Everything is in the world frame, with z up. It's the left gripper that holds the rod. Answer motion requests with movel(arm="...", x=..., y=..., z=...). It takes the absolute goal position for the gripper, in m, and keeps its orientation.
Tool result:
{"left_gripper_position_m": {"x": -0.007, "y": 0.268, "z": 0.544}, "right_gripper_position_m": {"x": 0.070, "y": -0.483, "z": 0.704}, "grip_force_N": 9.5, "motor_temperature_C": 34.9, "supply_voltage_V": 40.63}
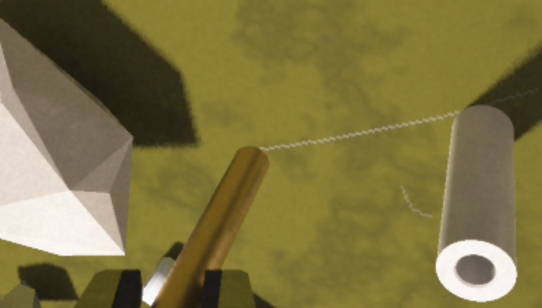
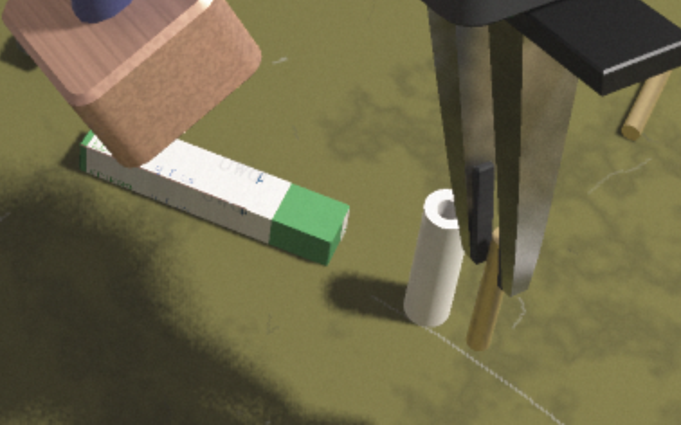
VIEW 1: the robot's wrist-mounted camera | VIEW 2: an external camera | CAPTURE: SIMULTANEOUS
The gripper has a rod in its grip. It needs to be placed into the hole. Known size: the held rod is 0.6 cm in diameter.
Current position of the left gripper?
{"x": -0.007, "y": 0.268, "z": 0.544}
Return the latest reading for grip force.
9.5 N
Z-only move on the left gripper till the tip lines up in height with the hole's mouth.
movel(arm="left", x=-0.007, y=0.268, z=0.542)
